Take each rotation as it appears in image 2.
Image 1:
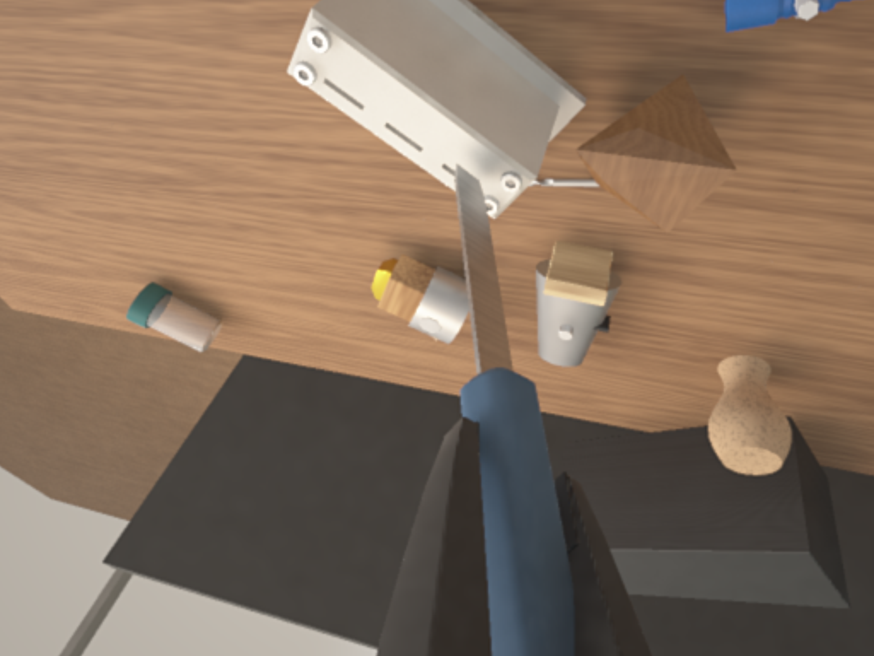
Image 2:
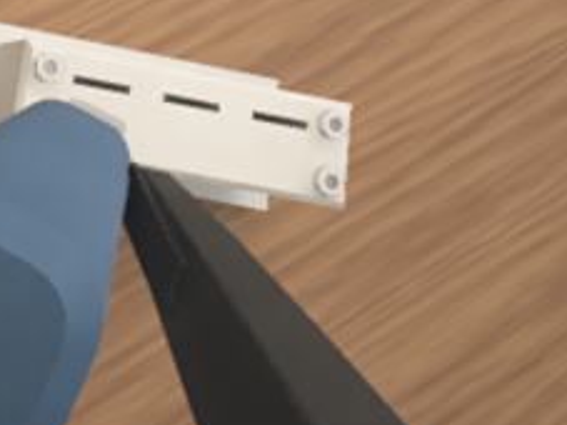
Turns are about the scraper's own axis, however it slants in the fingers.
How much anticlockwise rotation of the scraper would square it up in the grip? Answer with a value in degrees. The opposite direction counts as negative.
13
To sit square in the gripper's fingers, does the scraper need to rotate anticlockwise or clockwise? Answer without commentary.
Anticlockwise
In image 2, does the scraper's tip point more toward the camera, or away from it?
Away
